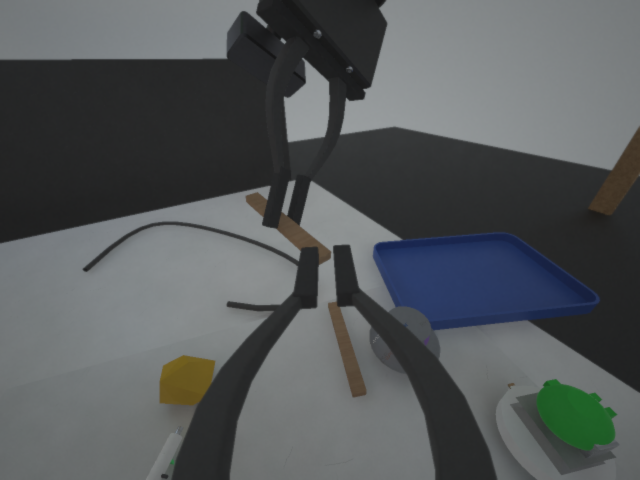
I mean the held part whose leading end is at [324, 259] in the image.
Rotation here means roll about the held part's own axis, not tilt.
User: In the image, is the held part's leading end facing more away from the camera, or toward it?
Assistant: Toward
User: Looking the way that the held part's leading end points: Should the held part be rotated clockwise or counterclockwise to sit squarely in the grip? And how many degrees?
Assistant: Counterclockwise, 31.0 deg
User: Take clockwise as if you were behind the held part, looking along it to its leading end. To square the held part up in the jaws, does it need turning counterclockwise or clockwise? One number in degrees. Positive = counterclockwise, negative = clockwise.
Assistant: 31.0
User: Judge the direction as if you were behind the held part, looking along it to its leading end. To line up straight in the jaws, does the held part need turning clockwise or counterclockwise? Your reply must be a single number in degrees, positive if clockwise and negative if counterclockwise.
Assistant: -31.0
